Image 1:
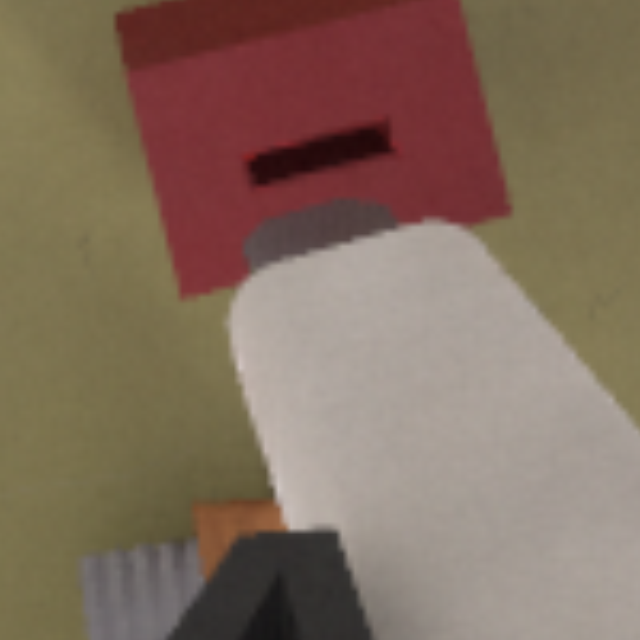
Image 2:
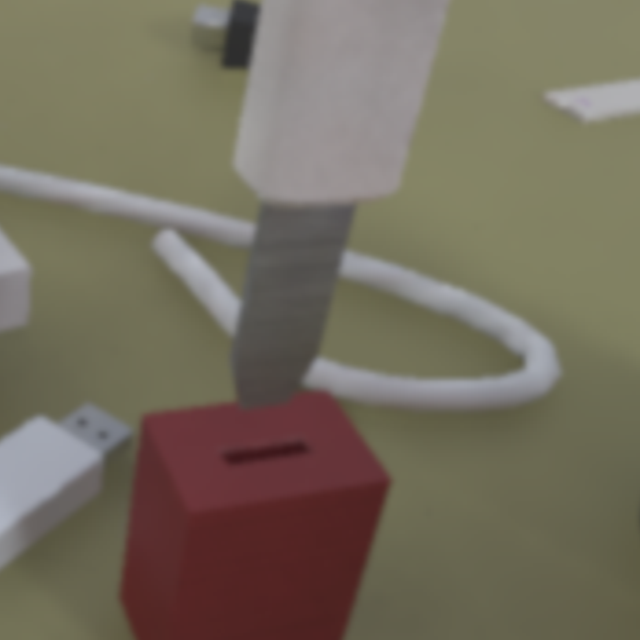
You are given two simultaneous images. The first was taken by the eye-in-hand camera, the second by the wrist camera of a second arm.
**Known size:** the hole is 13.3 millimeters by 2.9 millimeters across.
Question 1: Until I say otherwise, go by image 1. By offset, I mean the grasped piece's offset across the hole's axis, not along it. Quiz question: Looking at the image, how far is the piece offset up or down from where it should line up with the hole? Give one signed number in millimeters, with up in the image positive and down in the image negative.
-2.9 mm
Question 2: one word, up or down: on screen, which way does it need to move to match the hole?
up
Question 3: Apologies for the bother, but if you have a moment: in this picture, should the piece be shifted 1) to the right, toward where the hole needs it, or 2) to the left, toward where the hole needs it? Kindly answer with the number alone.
1
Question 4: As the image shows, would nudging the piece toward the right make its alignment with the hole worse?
No
